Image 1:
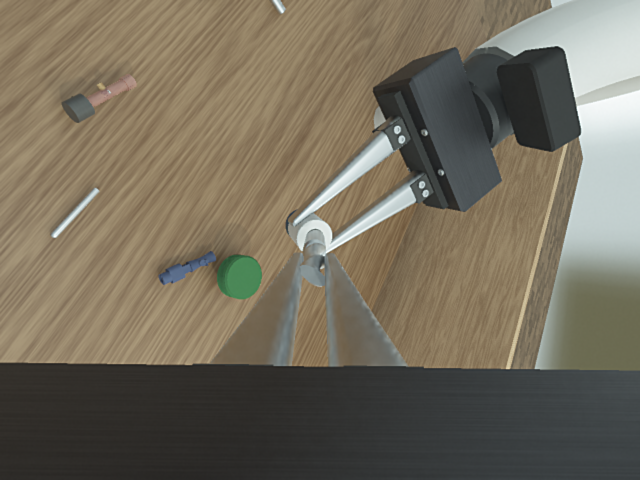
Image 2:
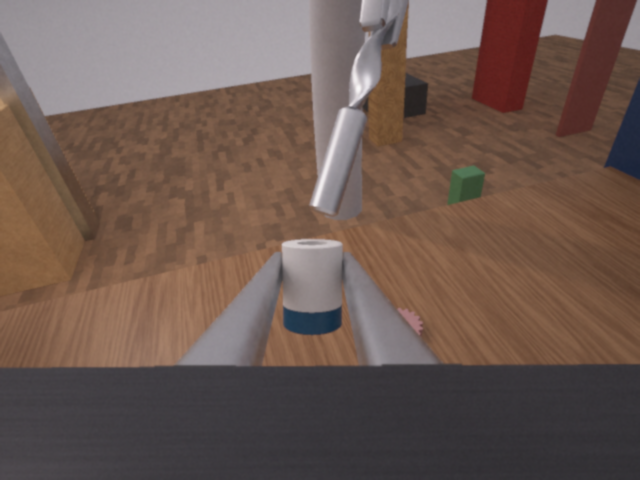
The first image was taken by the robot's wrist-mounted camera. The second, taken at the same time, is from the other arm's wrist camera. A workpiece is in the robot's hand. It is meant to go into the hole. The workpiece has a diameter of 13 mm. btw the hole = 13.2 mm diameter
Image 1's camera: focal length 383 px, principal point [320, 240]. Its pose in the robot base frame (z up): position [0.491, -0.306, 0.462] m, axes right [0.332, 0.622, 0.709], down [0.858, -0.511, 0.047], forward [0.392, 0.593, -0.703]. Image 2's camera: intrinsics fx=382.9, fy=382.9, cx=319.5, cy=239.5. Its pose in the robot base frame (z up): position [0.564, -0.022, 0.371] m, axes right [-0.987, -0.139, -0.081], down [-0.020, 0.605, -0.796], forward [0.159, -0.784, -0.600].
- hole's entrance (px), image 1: [314, 237]
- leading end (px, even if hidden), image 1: [315, 239]
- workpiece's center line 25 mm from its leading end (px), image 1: [314, 245]
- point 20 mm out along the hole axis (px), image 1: [323, 246]
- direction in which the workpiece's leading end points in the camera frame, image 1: [0.00, -0.14, 0.99]
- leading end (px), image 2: [322, 213]
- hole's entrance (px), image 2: [312, 243]
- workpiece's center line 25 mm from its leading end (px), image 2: [339, 157]
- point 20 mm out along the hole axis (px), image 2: [312, 196]
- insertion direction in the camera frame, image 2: [0.00, 0.99, 0.13]
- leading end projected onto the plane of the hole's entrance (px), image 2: [322, 242]
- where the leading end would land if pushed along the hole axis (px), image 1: [309, 234]
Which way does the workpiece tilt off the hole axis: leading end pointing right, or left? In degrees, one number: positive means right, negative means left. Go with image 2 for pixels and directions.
-17
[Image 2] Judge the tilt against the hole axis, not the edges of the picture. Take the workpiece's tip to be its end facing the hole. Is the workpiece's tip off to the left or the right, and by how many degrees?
The left, 17°
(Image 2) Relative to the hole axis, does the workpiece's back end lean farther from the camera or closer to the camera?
farther
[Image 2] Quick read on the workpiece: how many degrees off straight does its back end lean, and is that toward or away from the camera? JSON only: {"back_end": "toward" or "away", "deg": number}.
{"back_end": "away", "deg": 10}
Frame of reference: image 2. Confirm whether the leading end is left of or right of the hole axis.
right
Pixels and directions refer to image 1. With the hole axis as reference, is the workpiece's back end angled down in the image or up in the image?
up
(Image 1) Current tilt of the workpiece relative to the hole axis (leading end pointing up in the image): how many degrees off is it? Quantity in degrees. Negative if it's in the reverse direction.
-10
